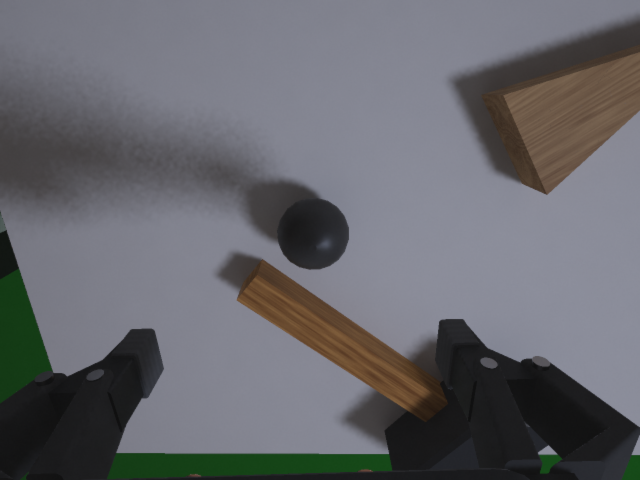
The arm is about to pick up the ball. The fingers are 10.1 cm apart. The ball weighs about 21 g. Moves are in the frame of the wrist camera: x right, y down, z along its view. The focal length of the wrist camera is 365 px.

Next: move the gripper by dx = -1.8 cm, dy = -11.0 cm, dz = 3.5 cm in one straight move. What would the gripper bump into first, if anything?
Nothing

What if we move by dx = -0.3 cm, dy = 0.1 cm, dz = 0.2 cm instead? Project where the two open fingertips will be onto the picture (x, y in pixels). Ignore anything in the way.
(155, 350) and (427, 342)

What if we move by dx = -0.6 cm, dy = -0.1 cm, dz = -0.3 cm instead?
(140, 349) and (423, 340)

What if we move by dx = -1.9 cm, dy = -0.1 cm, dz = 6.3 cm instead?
(177, 311) and (364, 305)

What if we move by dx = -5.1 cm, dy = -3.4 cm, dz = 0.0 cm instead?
(20, 255) and (296, 246)
